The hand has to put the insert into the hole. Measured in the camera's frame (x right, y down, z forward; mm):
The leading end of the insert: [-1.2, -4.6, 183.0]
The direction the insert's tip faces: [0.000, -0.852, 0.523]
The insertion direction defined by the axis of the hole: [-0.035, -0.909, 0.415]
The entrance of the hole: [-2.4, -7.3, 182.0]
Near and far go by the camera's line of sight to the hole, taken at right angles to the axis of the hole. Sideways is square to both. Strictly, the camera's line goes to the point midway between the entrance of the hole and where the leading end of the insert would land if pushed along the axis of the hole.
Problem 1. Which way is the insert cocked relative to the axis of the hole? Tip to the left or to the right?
Right

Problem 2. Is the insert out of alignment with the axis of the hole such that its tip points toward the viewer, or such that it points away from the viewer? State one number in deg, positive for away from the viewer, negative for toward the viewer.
7

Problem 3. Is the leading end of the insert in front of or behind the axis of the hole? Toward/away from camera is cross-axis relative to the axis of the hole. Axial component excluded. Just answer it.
Behind

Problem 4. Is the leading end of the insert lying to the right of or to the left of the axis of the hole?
Right
